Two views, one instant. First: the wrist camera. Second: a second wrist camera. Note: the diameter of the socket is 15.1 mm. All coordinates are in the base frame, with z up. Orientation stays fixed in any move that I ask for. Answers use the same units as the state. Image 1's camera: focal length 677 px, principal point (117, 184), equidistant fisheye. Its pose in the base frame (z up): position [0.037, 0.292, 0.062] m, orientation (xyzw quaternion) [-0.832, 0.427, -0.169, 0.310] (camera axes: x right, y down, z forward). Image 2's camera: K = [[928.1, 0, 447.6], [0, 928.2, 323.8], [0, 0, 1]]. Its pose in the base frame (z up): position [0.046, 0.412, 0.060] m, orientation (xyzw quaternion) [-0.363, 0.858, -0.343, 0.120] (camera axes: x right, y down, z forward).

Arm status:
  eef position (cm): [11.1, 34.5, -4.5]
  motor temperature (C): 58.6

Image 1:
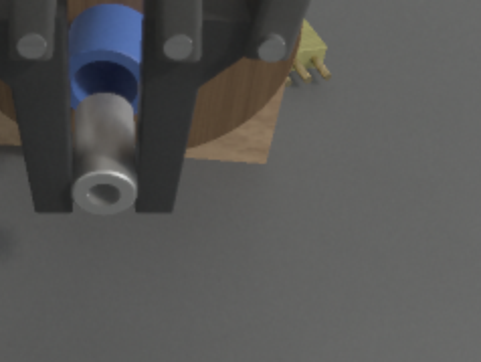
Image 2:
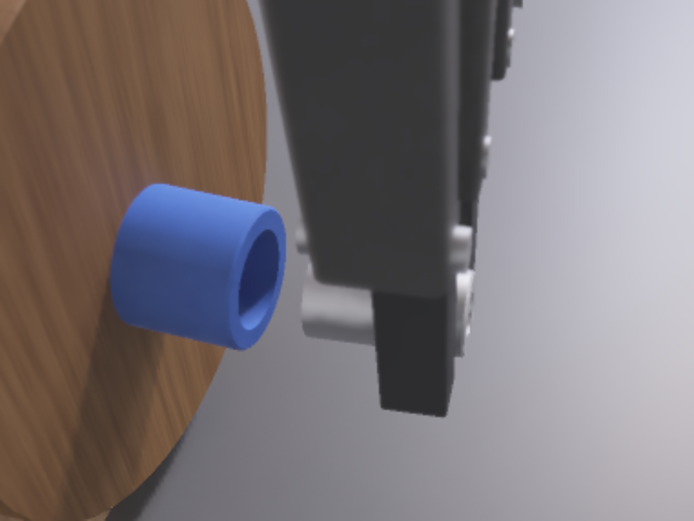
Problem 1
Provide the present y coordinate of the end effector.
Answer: 34.5
